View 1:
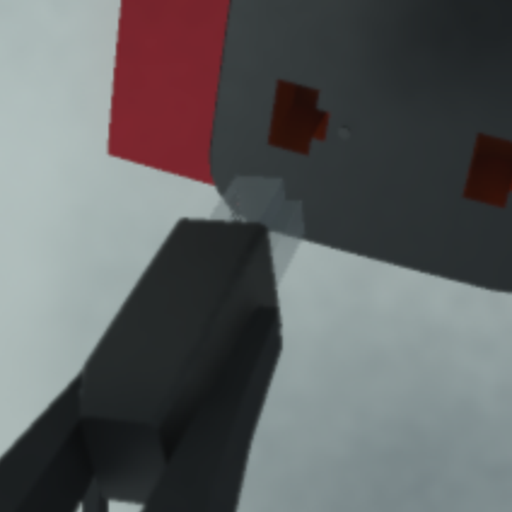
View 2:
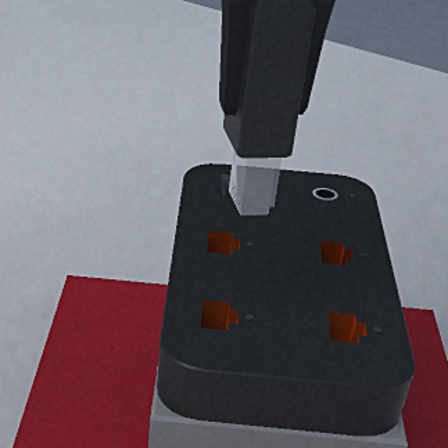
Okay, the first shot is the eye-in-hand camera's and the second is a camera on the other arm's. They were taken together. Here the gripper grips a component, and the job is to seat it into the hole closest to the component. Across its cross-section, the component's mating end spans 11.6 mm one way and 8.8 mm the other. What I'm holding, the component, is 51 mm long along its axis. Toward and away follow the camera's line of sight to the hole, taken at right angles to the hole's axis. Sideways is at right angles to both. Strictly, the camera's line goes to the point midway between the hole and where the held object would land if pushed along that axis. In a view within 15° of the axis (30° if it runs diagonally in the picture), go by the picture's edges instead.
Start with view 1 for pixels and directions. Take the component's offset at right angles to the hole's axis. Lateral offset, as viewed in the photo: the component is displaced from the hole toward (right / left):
Right

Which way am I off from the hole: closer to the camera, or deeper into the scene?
Closer to the camera.

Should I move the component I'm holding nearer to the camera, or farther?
I should move it farther.

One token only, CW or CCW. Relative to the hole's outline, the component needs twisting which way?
CW

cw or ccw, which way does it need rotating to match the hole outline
cw
